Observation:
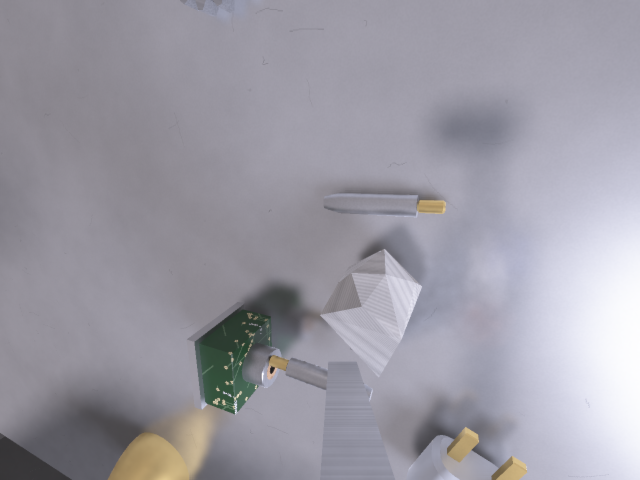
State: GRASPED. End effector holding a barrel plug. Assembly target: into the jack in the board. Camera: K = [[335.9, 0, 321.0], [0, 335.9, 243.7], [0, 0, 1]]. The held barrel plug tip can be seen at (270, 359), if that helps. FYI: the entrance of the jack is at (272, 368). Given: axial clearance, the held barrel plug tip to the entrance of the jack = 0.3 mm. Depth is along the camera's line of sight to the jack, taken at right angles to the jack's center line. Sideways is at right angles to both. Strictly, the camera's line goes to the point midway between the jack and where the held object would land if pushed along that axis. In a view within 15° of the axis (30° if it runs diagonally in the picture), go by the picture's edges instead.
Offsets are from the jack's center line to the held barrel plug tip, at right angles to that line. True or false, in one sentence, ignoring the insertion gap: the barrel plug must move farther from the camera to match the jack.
True, it must move farther from the camera.
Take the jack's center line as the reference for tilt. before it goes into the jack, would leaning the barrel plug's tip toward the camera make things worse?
yes
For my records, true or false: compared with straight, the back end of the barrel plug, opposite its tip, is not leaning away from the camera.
False
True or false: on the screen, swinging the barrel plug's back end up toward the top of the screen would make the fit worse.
False
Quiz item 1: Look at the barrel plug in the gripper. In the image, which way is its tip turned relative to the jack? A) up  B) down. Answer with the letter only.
A
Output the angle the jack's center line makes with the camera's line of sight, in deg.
66
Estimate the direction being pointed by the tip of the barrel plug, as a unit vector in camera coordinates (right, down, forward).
[-0.92, -0.20, 0.32]
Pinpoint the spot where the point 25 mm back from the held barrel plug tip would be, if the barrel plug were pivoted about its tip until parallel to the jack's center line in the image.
(315, 373)
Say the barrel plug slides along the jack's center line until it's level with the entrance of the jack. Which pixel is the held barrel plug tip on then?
(270, 359)
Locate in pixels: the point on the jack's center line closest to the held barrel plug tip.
(273, 368)
